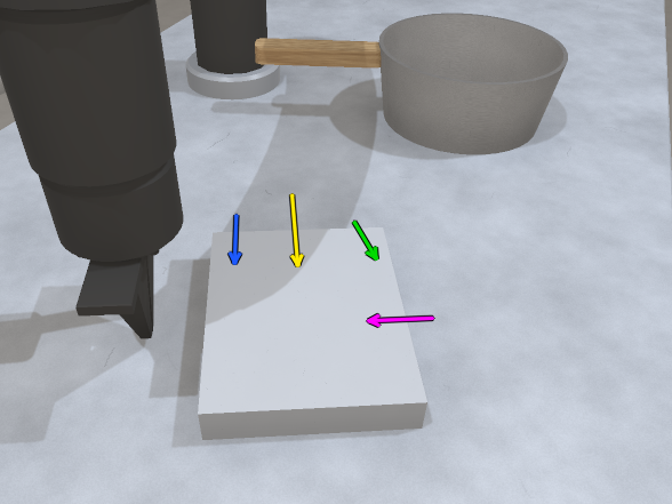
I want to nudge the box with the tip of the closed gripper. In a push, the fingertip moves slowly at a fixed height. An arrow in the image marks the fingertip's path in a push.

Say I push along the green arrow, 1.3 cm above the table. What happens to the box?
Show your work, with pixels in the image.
The push goes from (354, 222) to (376, 258).
In the image, it goes mostly down.
The center of mass is at (305, 319).
The push's line passes right of the center of mass.
Pushing down, right of the center of mass, turns it clockwise.
Answer: It slides, and turns clockwise by about 15° (seen from above).
